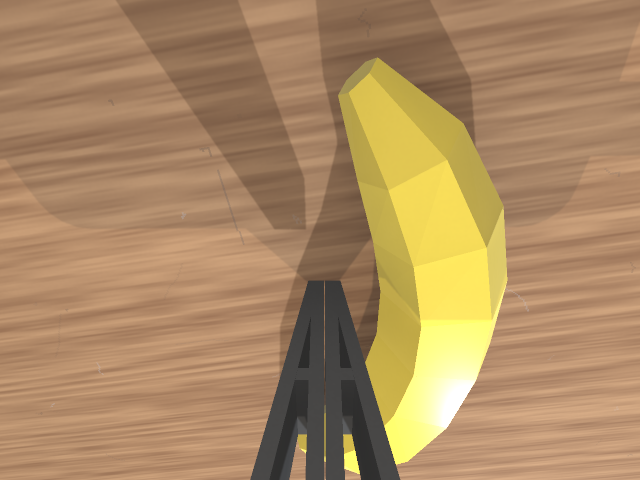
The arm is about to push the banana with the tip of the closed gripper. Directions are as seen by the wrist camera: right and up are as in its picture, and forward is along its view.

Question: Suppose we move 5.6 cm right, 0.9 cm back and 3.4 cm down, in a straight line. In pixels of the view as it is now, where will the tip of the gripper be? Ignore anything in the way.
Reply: (580, 461)

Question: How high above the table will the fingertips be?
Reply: 3.7 cm

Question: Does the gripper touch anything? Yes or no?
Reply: Yes
